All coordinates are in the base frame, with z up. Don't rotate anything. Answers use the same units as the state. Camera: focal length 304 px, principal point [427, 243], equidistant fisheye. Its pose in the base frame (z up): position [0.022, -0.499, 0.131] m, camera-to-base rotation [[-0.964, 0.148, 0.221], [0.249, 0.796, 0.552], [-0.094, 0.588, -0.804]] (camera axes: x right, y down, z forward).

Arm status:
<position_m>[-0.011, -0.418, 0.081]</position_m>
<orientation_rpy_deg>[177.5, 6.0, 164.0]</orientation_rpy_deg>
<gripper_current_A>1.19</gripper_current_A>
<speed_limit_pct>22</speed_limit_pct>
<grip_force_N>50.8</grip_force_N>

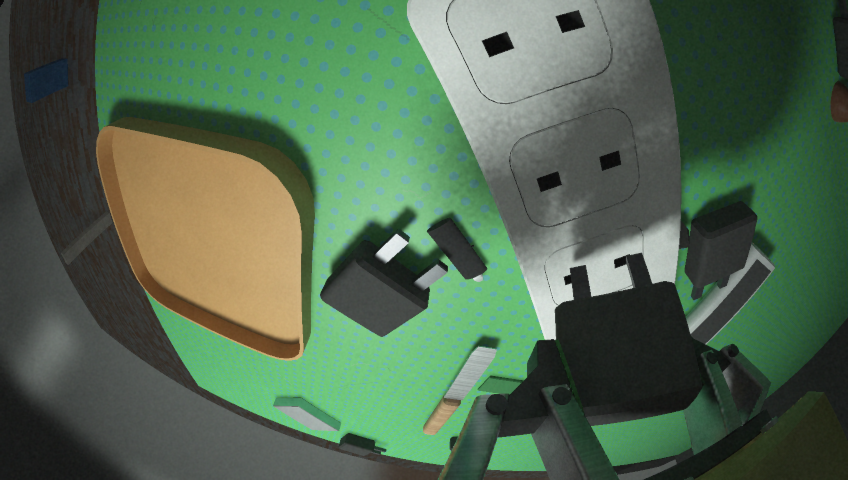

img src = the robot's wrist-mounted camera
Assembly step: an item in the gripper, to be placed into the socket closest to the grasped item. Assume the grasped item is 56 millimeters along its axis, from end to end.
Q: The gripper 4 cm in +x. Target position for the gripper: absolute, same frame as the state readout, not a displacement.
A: [0.029, -0.418, 0.081]
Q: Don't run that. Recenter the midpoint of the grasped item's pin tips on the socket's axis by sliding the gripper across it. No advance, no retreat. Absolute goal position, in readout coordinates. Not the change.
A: [-0.011, -0.409, 0.081]
